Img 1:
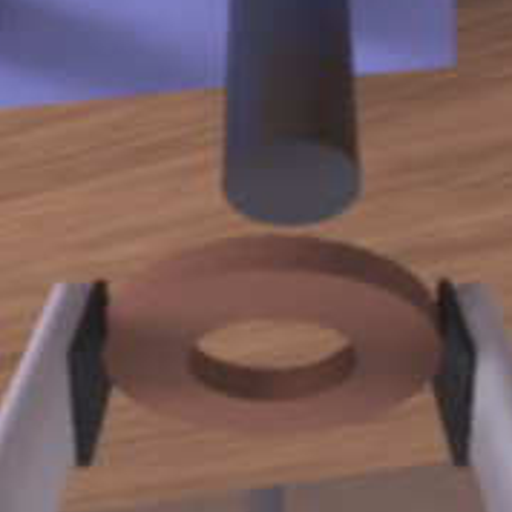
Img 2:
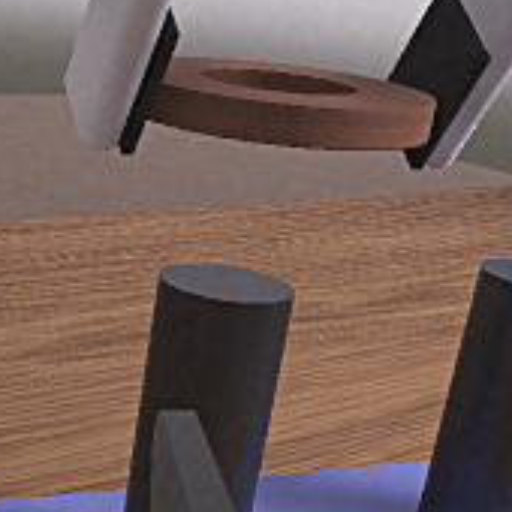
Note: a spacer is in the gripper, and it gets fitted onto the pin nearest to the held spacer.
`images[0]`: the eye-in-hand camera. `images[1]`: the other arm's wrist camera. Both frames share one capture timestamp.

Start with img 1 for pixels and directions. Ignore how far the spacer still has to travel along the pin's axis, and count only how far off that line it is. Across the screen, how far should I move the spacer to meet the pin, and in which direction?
3.0 mm to the right

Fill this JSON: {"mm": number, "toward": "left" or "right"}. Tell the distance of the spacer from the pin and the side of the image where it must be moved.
{"mm": 3.0, "toward": "right"}
